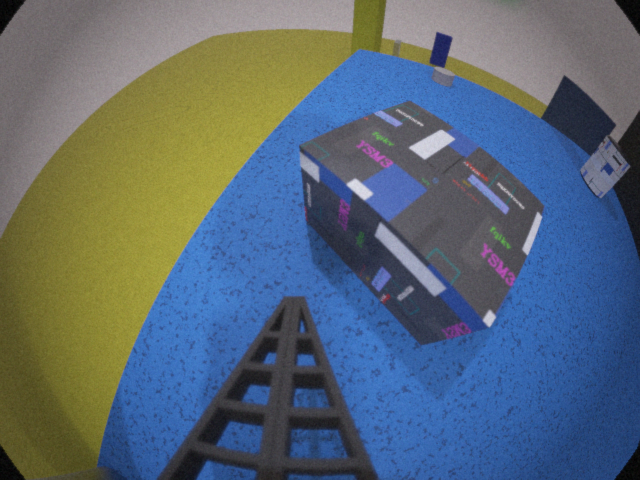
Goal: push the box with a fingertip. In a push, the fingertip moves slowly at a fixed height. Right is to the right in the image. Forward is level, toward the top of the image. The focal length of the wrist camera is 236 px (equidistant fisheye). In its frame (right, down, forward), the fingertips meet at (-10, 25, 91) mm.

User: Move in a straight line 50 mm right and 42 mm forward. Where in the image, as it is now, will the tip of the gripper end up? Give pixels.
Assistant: (402, 216)

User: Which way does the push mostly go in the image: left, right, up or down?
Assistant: right

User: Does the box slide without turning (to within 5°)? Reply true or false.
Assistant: true
